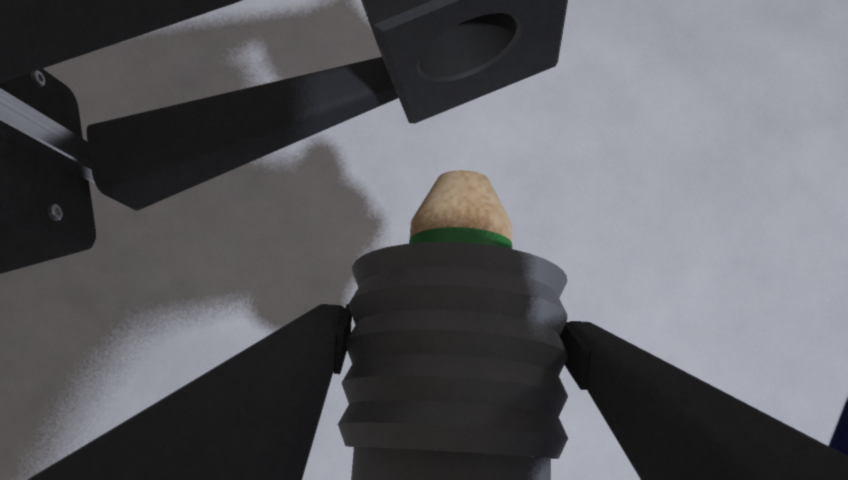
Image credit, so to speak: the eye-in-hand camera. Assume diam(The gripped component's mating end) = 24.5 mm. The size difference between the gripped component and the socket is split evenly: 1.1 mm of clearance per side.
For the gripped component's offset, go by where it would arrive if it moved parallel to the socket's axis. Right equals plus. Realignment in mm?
14 mm
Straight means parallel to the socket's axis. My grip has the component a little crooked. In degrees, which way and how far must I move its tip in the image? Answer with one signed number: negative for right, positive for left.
23°
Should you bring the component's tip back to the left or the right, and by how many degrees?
The left, 23°
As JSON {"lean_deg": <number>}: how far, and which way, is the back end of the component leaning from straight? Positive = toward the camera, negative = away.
{"lean_deg": 9}
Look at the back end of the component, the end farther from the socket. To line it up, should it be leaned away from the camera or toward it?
Away
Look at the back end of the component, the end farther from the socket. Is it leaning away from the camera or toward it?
Toward it
